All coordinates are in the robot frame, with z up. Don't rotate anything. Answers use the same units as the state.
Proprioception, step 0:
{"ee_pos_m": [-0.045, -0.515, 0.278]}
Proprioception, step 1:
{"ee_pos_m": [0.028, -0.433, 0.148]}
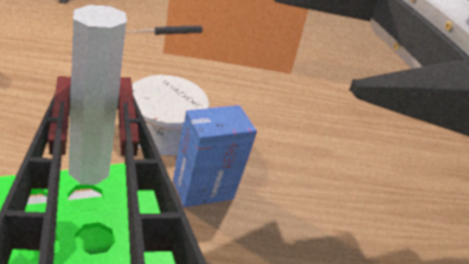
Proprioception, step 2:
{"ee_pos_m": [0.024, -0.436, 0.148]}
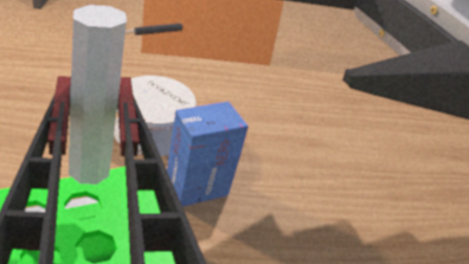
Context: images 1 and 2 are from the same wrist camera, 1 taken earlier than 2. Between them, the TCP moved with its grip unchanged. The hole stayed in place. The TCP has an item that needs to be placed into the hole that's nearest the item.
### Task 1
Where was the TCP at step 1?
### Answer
[0.028, -0.433, 0.148]
